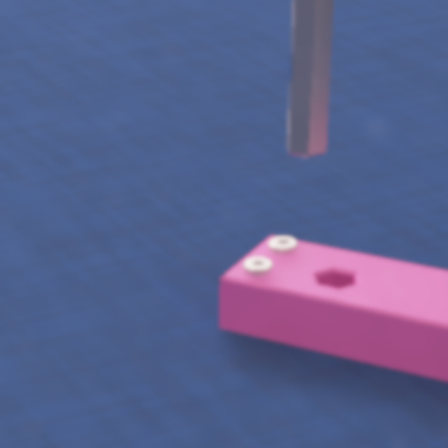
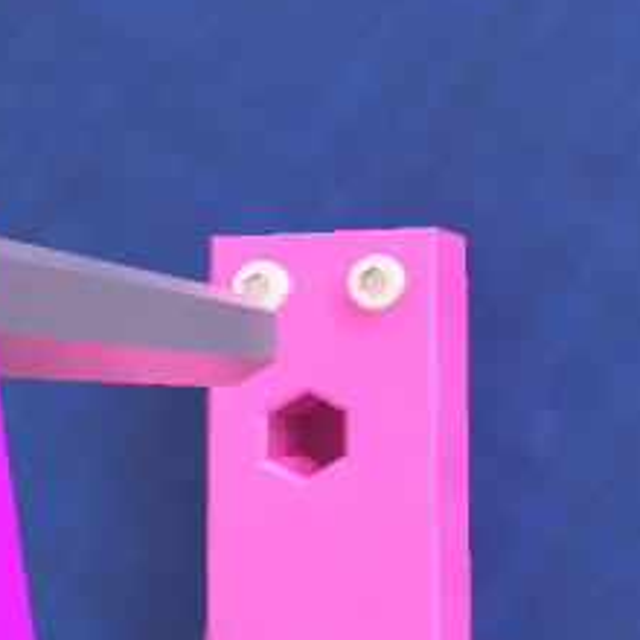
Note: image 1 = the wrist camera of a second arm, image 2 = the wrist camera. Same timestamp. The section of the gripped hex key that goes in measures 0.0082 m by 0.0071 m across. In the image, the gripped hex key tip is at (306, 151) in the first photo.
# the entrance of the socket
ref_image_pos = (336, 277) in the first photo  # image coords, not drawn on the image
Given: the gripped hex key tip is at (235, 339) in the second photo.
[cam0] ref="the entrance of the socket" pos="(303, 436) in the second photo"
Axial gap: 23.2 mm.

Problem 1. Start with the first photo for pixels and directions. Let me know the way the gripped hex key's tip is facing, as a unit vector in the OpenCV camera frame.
[0.04, 0.88, 0.47]
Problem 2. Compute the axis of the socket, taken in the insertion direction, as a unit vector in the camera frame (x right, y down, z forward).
[0.05, 0.85, 0.53]
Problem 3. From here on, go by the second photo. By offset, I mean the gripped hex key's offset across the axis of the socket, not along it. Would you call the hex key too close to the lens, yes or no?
Yes
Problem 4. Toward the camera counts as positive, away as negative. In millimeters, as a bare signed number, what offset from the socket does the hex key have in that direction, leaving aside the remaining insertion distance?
3.1
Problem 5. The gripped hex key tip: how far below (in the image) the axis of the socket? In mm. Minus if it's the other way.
-9.0
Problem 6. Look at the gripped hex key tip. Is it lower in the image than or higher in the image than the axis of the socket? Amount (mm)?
9.0 mm higher
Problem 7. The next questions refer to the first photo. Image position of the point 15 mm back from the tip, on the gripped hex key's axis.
(309, 73)
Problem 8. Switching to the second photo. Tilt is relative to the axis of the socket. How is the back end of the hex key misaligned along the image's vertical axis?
Tilted up
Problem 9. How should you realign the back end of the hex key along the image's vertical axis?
Tilt it down
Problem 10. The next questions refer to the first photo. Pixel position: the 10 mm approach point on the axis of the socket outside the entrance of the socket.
(339, 230)
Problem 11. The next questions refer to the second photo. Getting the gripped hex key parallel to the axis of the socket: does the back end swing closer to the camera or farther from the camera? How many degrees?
4° farther
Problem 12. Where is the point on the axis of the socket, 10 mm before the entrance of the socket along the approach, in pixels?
(260, 440)
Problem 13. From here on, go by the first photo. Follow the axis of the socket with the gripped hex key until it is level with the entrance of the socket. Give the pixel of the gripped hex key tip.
(301, 262)
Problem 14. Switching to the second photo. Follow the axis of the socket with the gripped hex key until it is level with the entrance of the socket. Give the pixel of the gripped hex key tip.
(337, 344)
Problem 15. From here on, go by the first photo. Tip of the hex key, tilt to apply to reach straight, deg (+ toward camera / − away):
-4°
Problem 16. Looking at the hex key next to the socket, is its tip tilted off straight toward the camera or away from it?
Its tip is tilted off toward the camera.
